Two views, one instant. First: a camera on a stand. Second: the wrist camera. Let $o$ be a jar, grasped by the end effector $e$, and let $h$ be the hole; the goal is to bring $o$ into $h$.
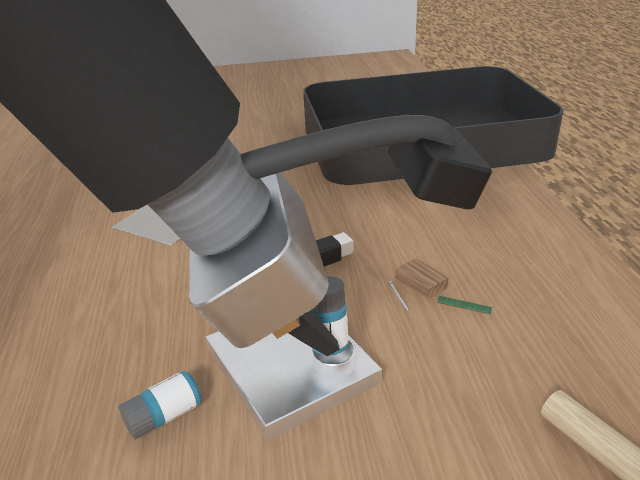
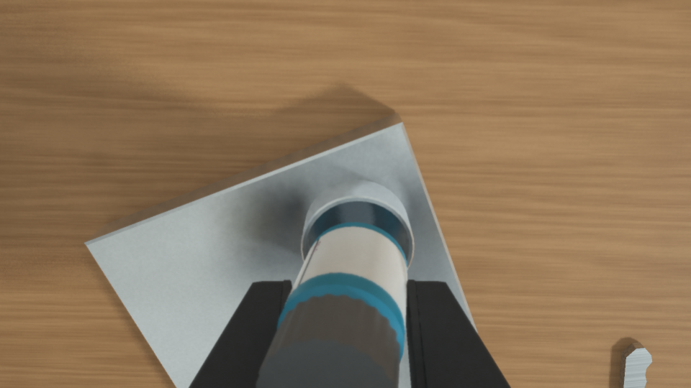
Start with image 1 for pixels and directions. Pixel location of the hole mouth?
(333, 349)
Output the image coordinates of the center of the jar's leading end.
(329, 346)
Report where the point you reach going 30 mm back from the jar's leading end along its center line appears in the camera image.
(326, 303)
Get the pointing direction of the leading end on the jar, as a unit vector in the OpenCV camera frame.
[0.07, 0.90, 0.43]
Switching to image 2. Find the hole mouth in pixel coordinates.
(357, 249)
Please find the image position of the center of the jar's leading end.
(357, 264)
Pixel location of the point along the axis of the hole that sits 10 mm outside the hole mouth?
(358, 270)
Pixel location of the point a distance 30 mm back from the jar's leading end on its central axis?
(337, 346)
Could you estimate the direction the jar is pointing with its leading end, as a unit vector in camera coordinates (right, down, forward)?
[0.14, -0.35, 0.93]
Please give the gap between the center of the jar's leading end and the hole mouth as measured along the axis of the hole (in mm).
2.9 mm
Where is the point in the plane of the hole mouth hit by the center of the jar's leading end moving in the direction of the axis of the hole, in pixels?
(357, 258)
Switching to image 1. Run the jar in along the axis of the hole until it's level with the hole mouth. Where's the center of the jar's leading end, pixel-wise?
(330, 349)
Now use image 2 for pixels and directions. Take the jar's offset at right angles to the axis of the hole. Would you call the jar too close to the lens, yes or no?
No
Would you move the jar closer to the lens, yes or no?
Yes
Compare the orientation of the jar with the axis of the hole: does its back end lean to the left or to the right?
Left
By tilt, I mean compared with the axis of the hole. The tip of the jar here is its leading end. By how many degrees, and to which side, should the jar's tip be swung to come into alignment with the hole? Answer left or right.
8 degrees, left
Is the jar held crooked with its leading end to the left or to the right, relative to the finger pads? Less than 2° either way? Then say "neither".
Right
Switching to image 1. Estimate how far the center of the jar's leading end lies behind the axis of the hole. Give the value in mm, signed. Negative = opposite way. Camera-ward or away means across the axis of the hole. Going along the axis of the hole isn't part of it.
-0.4
